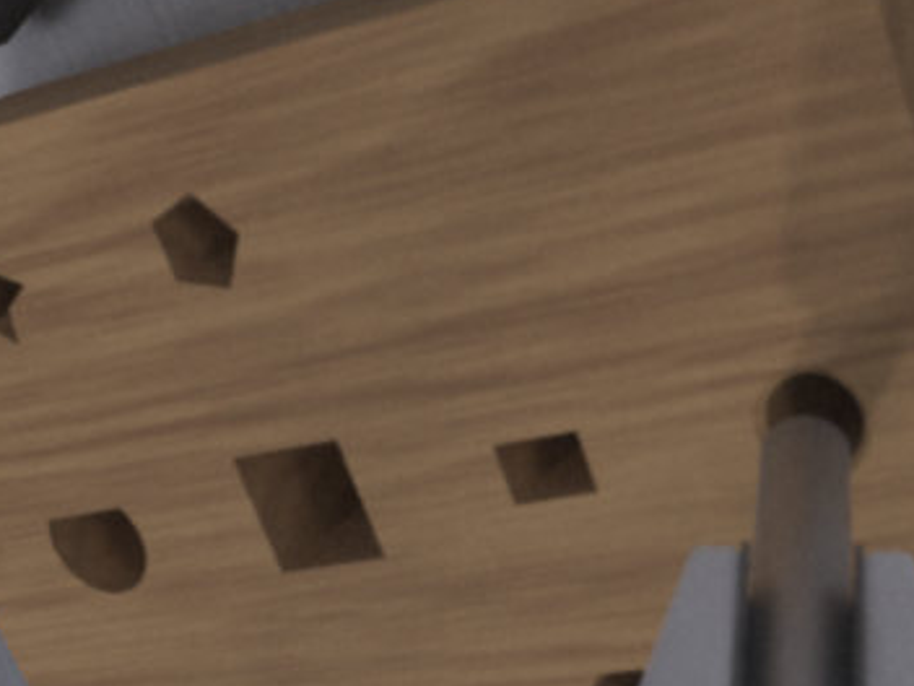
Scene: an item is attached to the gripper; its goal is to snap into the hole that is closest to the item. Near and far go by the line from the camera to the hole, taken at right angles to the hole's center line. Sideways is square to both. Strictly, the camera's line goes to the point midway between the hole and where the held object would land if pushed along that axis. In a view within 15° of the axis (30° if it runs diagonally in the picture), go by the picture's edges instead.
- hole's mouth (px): (811, 424)
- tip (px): (805, 457)
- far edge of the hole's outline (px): (783, 459)
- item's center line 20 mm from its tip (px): (801, 568)
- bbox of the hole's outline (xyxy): [762, 375, 861, 472]
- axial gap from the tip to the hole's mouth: 3 mm
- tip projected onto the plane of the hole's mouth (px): (816, 443)
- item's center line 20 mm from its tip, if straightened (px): (725, 557)
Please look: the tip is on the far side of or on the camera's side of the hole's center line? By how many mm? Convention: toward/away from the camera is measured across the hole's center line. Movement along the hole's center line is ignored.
1 mm to the far side
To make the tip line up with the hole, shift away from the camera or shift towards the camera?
towards
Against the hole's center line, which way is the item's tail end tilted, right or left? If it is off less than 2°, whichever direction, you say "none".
right
